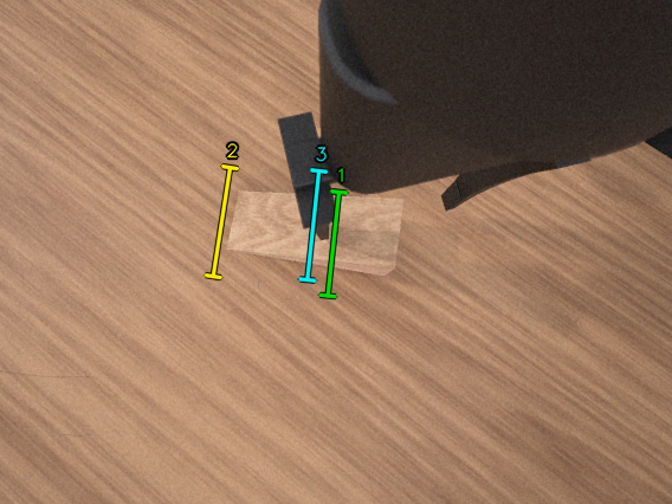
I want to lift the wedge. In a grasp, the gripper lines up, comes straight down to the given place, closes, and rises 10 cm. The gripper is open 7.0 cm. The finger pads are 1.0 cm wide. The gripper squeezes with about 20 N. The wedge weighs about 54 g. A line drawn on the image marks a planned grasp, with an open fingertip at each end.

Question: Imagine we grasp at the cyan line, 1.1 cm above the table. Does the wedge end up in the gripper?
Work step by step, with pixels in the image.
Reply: Open fingertips: (307, 279) and (318, 171)
Way in: clear.
The fingers overlap it by 1.5 cm from their tips.
Width at the pads: 3.9 cm
Once gripped, the pads press on it about 5° from head-on.
Weight: about 54 g
Center of mass: (333, 232), 1.3 cm horizontally from the middle of where it's gripped
The pads can hold that.
Answer: Yes.
